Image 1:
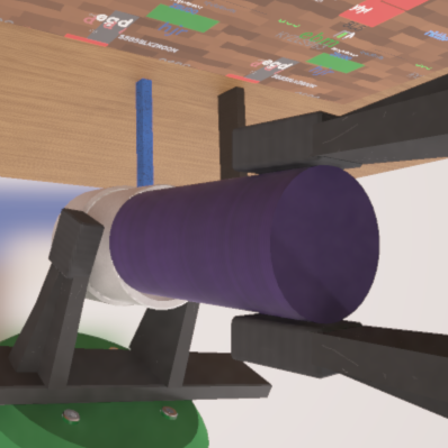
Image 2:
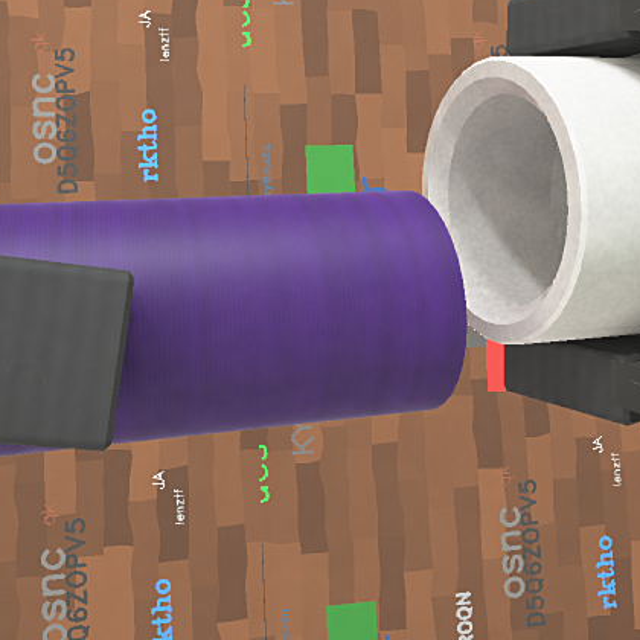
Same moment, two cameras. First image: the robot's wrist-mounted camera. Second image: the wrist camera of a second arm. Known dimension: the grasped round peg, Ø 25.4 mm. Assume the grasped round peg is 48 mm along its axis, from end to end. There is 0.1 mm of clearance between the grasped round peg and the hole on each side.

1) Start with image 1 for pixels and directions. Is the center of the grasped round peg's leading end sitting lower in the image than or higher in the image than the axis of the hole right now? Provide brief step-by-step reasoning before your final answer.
Leading end at (154,242), hole at (165,246)
Gap along the axis ≈ 10.3 mm
Pushed straight in, it lands at (131,242)
Its miss has a component of 3.9 px up in the image
Scale that way ≈ 3.74 px/mm
Offset = 3.9 / 3.74 = 1.0 mm
Answer: higher
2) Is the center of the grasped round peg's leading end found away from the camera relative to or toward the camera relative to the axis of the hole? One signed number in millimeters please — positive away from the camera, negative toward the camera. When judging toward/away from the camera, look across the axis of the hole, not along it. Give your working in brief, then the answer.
Image 1: leading end at (154,242), hole at (165,246)
Image 2: leading end at (410,297), hole at (486,200)
Let g be the gap along the axis, d the offset away from image 1's camera, and s the offset downward in image 1
s ≈ -1.1 mm
In image 1 it looks -2.8 mm out along the axis: 0.59 g + 0.81 d + 0.01 s = -2.8
In image 2 it looks 9.0 mm out along the axis: 0.85 g + 0.04 d - 0.52 s = 9.0
Solving: g = 10.4 mm, d = -11.0 mm
Answer: -11.0
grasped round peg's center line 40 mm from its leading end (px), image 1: (288,243)
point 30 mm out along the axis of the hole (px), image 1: (248,248)
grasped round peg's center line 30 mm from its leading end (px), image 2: (153,315)
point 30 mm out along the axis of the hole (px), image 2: (243,209)
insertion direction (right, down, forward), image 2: [0.98, -0.03, 0.22]
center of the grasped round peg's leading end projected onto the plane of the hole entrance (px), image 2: (489,292)
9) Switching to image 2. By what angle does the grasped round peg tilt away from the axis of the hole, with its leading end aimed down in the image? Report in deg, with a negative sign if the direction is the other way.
0
